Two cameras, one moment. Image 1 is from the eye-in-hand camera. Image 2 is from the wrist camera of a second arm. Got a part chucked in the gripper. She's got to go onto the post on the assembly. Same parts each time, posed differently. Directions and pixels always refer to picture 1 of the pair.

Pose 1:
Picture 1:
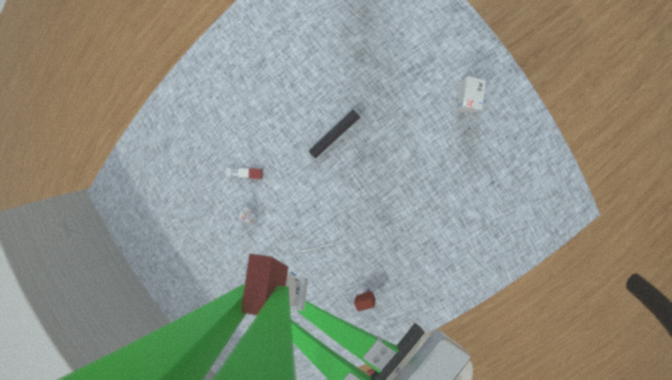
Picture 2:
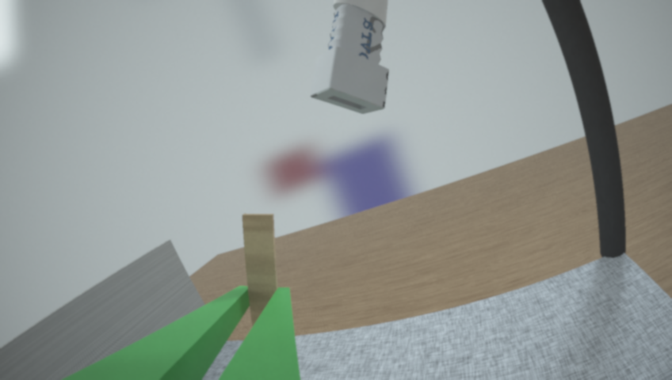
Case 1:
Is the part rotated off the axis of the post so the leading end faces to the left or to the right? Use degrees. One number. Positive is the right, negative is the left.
1
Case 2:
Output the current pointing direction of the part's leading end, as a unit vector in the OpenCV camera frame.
[0.04, 0.35, 0.94]
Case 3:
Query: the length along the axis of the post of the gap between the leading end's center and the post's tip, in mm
31.5

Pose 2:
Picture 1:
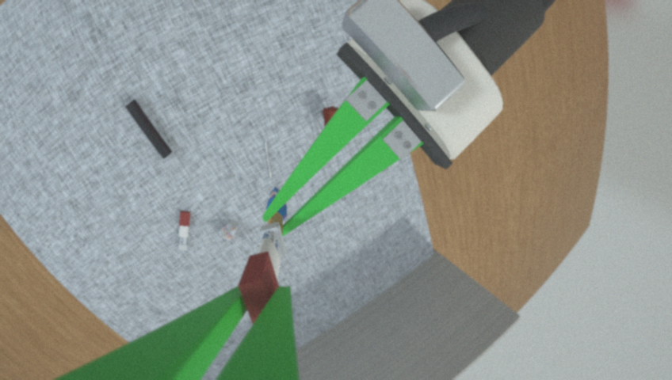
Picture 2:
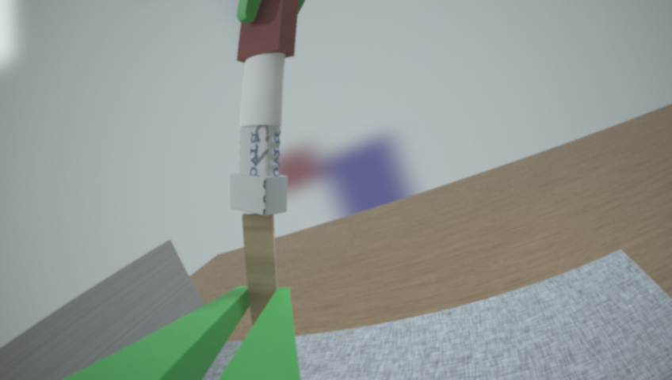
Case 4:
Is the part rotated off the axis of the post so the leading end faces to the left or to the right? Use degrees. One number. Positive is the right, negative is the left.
2
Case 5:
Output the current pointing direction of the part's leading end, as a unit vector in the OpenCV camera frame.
[-0.14, -0.14, 0.98]
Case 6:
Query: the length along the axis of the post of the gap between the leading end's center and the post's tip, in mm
1.3

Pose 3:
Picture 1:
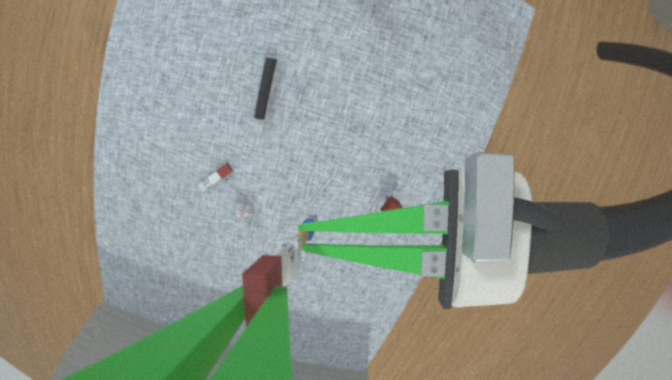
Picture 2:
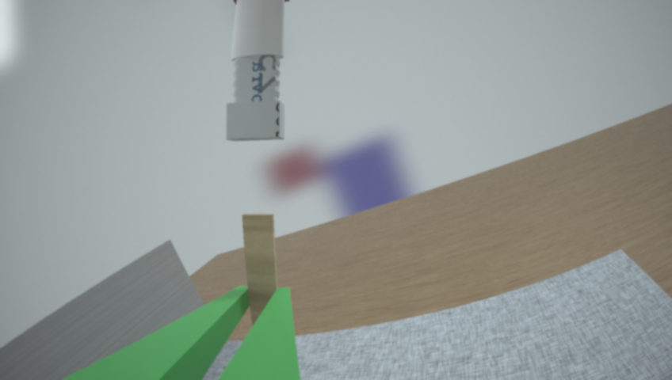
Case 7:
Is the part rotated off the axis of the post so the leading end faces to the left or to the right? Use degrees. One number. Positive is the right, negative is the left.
0
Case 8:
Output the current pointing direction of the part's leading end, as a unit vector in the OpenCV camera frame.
[0.00, -0.01, 1.00]
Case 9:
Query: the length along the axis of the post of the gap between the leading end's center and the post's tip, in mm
23.6

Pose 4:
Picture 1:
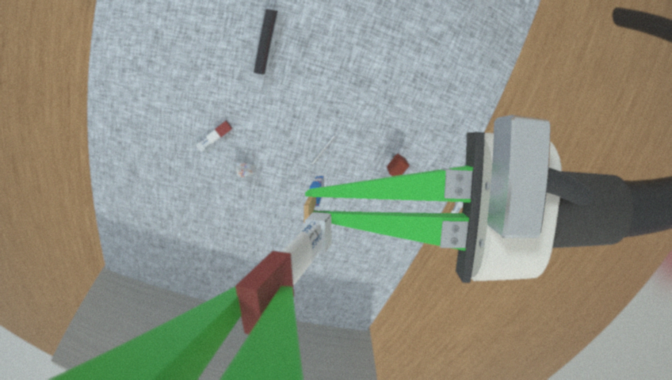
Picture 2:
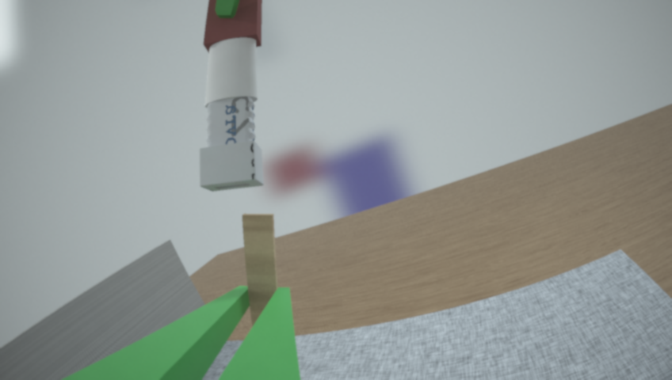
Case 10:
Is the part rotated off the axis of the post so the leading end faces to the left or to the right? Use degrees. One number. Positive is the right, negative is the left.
15
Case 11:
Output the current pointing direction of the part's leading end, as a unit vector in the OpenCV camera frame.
[0.25, -0.25, 0.94]
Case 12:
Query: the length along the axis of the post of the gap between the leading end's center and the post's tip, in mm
9.9

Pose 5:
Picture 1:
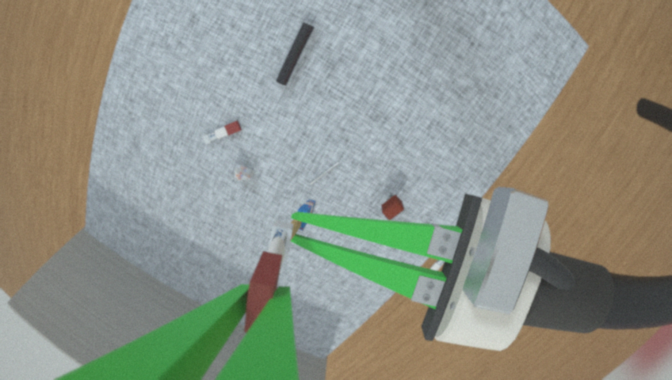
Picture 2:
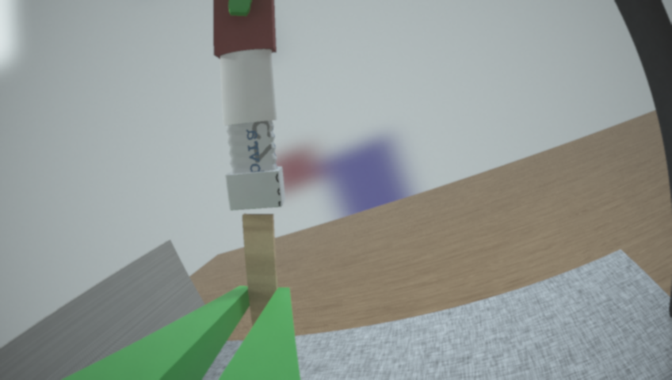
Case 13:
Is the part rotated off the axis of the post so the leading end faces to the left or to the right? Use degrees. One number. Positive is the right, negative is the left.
-5
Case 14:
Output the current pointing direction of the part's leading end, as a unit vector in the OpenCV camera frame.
[-0.08, -0.16, 0.98]
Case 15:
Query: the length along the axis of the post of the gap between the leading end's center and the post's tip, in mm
2.7
